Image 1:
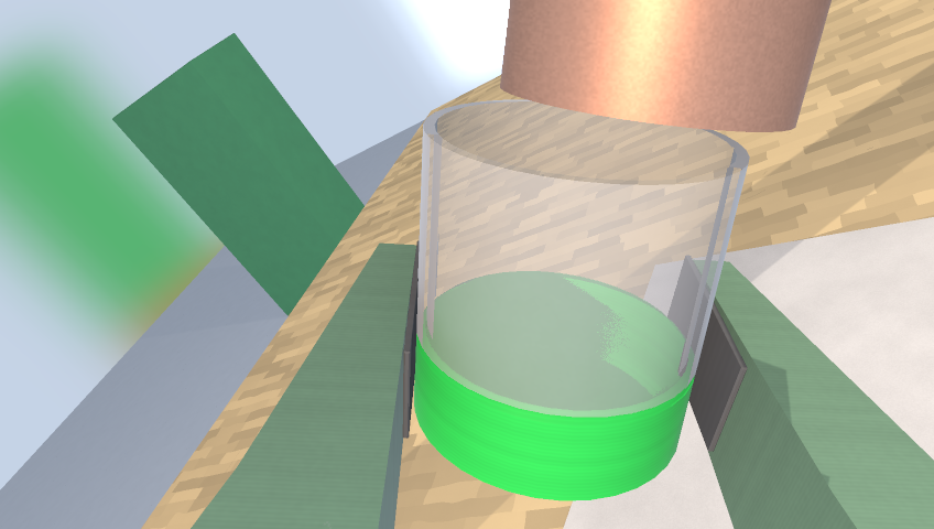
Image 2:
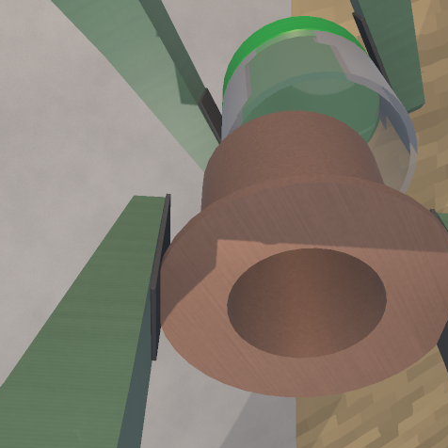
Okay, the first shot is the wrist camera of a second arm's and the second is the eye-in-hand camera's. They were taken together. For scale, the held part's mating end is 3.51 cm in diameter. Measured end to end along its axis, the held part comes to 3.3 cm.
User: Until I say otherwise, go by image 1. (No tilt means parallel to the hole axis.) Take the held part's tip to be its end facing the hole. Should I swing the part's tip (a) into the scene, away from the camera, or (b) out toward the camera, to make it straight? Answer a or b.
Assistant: a
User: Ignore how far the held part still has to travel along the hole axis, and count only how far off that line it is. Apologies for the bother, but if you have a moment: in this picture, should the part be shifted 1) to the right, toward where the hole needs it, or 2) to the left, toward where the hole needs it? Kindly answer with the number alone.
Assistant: 2
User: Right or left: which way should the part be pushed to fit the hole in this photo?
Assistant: It should be pushed to the left.
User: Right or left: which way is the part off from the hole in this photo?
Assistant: It's off to the right.
